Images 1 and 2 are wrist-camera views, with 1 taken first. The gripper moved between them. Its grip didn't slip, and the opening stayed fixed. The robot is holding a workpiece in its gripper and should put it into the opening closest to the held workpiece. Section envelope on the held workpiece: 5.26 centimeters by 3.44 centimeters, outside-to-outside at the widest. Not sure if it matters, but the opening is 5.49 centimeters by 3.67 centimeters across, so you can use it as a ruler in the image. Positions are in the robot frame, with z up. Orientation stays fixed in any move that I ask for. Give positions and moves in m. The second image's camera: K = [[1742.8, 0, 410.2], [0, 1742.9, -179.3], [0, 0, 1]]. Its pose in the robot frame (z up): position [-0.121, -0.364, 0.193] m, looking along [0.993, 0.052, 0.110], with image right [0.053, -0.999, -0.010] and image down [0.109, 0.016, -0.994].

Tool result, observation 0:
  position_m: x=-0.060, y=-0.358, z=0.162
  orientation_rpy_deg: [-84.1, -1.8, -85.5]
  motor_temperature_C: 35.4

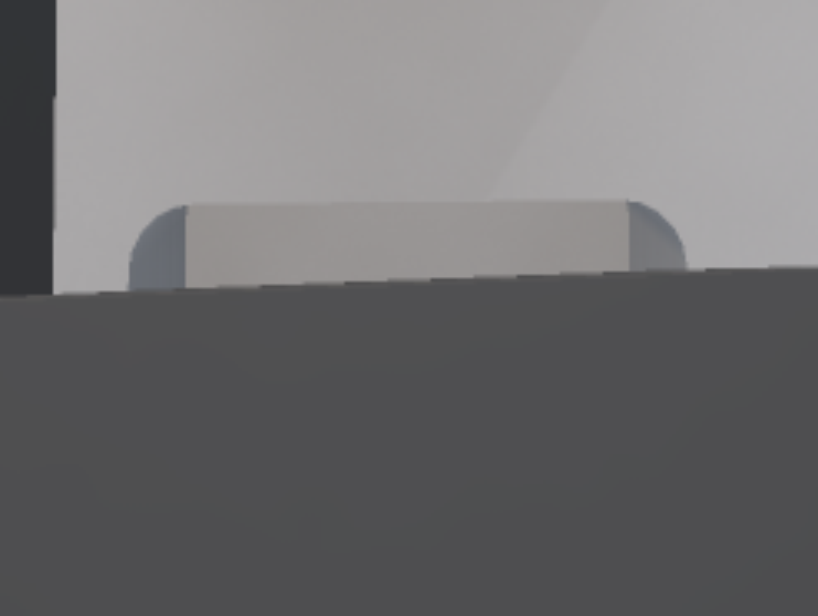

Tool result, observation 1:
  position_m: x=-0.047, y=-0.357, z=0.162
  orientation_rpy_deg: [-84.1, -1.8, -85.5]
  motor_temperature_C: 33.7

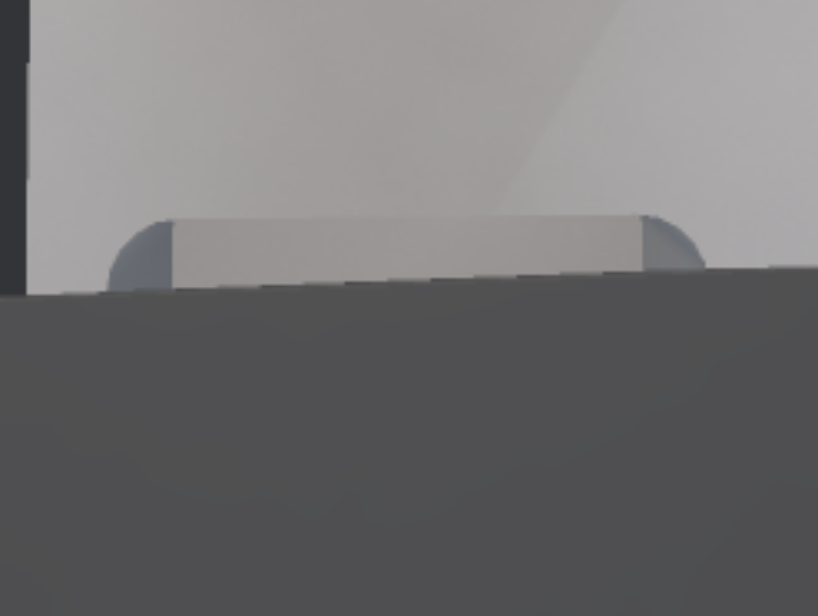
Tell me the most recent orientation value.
[-84.1, -1.8, -85.5]
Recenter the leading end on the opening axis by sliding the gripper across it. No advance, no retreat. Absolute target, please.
x=-0.047, y=-0.357, z=0.165
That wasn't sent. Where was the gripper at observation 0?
x=-0.060, y=-0.358, z=0.162
